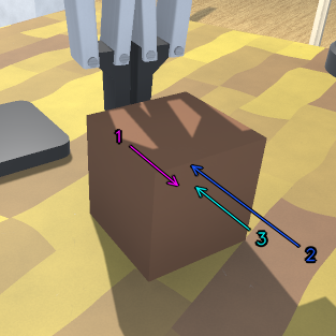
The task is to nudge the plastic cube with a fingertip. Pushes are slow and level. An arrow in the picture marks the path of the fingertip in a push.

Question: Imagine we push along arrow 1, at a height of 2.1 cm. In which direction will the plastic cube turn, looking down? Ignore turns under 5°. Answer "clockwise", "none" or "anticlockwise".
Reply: clockwise
